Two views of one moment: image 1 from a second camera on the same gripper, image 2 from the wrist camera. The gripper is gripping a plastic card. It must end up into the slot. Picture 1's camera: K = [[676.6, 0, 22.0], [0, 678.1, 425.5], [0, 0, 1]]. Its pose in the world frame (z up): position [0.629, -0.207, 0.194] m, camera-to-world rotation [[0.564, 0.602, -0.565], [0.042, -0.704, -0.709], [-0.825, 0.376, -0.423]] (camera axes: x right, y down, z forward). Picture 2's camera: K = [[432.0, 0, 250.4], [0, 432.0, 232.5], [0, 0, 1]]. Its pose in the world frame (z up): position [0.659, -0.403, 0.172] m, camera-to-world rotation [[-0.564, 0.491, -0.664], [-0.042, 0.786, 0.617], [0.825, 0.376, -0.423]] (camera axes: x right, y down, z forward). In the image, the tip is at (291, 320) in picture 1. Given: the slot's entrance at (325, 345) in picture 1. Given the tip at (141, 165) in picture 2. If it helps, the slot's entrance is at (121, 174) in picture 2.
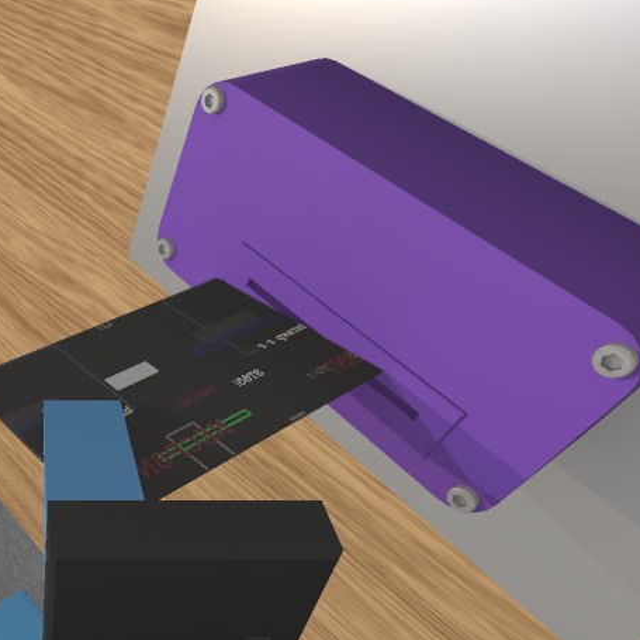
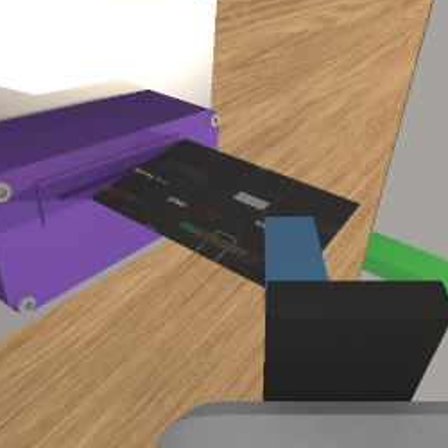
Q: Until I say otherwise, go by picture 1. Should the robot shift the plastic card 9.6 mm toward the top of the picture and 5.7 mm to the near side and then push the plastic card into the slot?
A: No. That move goes the wrong way. Turn the plastic card 11 deg clockwise, as seen from its back end. Move the plastic card 9.6 mm toward the bottom of the picture and 5.7 mm to the near side. Then guide it straight in.
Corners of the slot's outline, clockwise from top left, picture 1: (249, 279), (418, 414), (412, 421), (246, 286)
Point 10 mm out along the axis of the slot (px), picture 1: (300, 358)
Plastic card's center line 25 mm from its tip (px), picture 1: (226, 351)
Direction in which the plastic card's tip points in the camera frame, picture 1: [0.82, -0.38, 0.42]
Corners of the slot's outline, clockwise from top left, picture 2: (59, 195), (169, 153), (169, 158), (60, 201)
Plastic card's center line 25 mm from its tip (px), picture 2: (187, 185)
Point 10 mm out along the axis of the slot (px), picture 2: (138, 182)
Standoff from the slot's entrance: 0.1 mm
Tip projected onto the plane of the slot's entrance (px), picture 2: (141, 165)
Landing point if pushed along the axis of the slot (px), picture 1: (292, 320)
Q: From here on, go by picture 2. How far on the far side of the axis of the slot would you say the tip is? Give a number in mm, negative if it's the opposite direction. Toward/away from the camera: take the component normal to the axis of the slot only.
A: 8.9
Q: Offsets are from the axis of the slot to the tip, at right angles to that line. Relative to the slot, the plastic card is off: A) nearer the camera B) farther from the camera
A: B
